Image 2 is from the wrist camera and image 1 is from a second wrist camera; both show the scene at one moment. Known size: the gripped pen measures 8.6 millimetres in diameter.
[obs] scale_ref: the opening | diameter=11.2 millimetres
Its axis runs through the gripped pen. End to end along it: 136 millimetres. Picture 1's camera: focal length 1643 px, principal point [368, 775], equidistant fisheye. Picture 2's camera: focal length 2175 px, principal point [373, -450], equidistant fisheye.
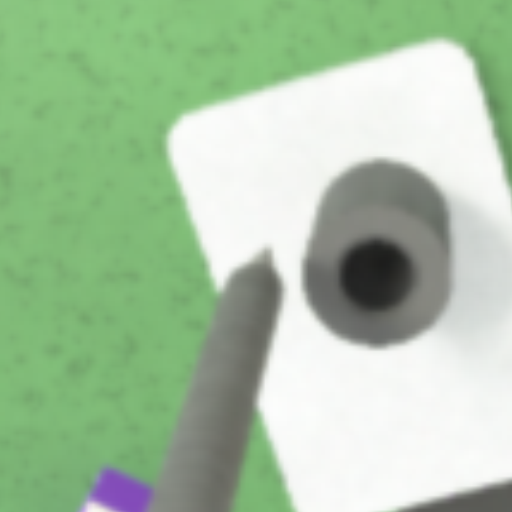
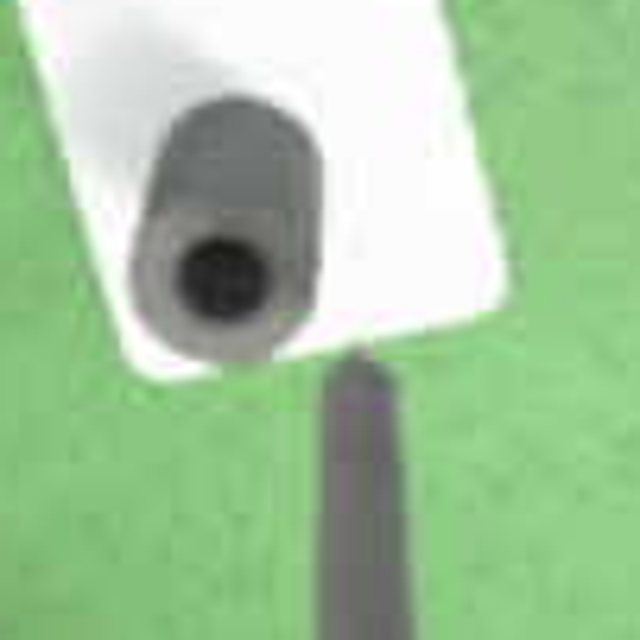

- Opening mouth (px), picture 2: [221, 283]
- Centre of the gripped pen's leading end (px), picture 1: [267, 246]
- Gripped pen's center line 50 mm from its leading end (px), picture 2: [361, 517]

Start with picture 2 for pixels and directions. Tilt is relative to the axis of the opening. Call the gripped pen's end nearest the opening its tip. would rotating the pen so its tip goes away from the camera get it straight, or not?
no
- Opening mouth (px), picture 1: [376, 277]
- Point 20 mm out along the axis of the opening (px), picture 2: [208, 359]
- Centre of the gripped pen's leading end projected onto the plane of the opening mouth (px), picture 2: [357, 330]

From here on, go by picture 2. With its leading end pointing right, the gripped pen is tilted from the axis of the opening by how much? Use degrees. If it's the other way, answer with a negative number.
-0.7

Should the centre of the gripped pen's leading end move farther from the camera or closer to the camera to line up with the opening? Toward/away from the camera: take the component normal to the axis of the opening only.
Closer
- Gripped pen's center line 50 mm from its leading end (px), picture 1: [224, 390]
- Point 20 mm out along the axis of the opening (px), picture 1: [372, 316]
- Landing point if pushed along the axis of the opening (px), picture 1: [268, 244]
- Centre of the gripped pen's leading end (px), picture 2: [357, 336]
